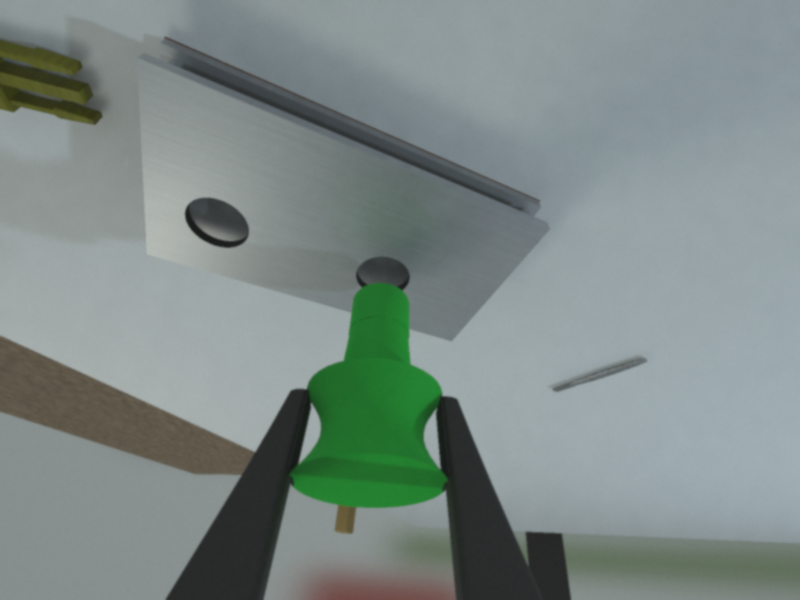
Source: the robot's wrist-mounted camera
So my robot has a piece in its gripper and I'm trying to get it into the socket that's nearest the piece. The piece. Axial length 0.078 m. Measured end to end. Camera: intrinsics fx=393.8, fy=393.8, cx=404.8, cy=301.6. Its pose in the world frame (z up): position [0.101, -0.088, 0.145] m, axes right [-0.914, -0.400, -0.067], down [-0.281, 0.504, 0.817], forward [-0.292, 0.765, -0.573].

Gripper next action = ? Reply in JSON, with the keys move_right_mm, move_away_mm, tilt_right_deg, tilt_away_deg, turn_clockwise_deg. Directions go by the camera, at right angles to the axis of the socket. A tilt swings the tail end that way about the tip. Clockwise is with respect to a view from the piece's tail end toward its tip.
{"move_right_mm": 0.0, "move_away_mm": 0.0, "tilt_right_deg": 0, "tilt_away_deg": 0, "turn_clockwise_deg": 0}

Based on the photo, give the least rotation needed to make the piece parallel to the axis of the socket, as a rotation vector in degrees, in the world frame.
[0, 0, 0]

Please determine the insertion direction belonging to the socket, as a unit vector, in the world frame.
[0.00, 0.15, -0.99]

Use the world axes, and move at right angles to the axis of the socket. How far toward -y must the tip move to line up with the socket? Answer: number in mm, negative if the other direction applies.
0.0
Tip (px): (381, 302)
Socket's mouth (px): (382, 277)
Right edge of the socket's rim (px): (409, 279)
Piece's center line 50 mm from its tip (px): (374, 403)
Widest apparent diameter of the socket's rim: 54 px
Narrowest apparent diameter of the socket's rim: 39 px
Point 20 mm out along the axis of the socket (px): (380, 308)
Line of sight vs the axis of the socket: 44°
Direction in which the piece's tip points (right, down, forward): [0.01, -0.73, 0.68]
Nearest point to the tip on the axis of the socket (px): (381, 302)
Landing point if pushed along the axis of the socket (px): (382, 277)
